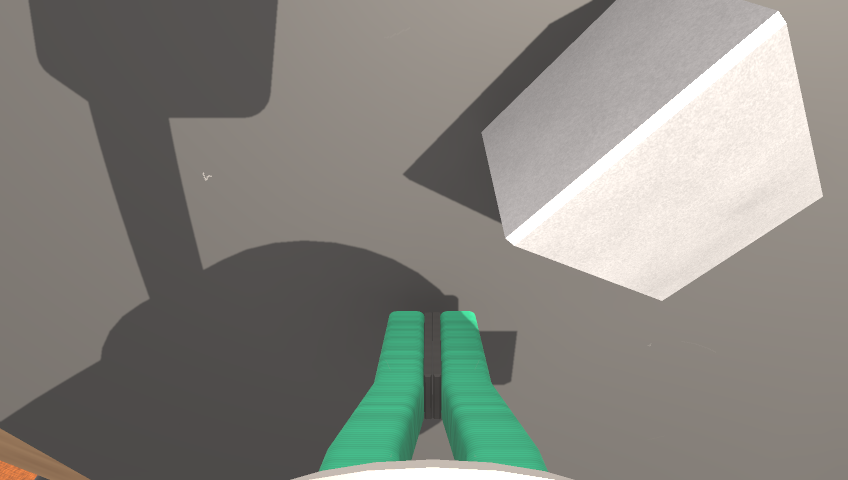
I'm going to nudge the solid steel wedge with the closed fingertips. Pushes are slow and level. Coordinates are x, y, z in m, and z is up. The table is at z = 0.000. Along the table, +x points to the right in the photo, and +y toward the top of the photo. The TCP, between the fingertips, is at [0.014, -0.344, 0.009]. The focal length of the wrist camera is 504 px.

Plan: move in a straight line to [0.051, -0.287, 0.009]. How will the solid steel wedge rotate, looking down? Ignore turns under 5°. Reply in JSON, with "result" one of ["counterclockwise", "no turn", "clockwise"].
{"result": "clockwise"}

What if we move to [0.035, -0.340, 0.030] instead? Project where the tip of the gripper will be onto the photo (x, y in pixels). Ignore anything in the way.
[528, 388]

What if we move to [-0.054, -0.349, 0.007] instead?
[184, 340]

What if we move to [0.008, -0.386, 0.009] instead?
[411, 432]
